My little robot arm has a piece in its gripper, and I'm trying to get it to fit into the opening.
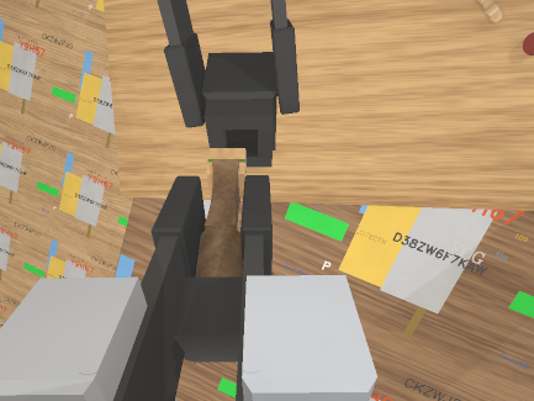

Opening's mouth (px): x=240, y=143
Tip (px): x=229, y=160
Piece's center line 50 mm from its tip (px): x=216, y=328
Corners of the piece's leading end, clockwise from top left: x=210, y=147, x=244, y=147, x=245, y=172, x=214, y=172
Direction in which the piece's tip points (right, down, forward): [-0.01, -0.81, 0.59]
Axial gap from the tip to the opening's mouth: 9 mm
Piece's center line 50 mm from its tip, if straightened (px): x=216, y=328
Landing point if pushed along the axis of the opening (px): x=230, y=141
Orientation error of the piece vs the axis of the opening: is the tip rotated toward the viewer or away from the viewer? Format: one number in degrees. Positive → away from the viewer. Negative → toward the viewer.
0
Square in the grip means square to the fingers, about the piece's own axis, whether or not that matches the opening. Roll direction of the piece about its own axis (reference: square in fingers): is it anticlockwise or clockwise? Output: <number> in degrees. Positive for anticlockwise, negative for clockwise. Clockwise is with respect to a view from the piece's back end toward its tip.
-1
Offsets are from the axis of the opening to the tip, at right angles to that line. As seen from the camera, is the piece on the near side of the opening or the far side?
near
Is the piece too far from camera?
No
